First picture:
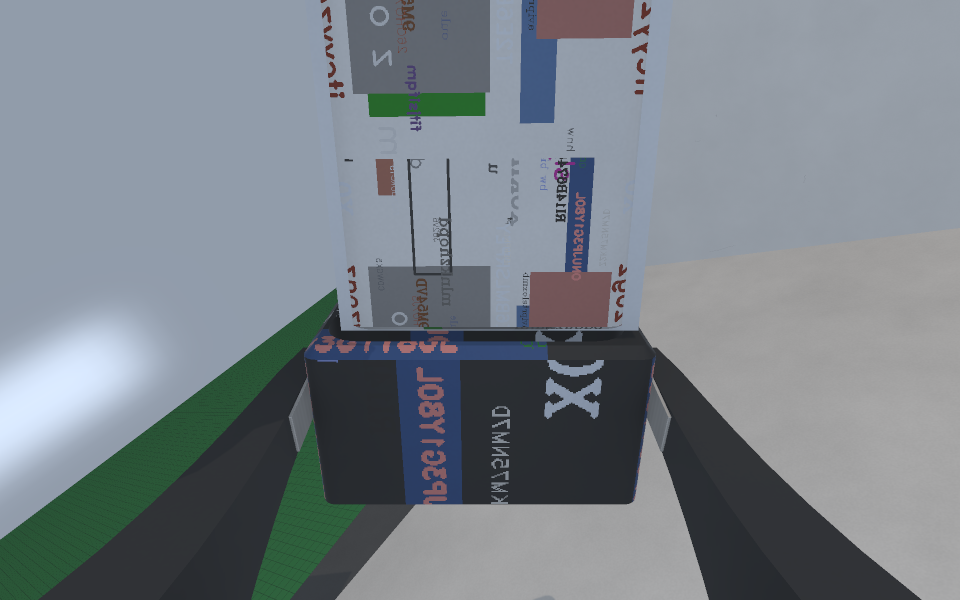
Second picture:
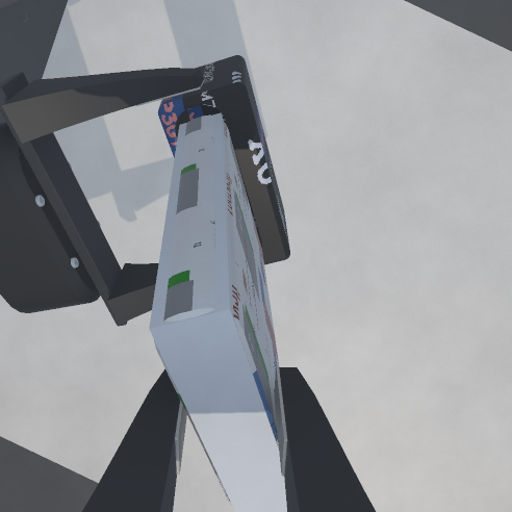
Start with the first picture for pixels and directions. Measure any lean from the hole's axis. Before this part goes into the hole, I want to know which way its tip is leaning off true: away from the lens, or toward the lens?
Toward the lens
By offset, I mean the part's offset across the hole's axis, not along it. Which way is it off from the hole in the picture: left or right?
Right
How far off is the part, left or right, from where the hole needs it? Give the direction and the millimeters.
2.7 mm right
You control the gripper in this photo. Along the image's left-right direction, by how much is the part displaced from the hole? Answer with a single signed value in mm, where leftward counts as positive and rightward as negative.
-2.7 mm
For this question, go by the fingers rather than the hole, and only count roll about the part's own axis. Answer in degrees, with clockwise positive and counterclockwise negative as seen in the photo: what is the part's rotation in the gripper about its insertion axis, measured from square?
-16°
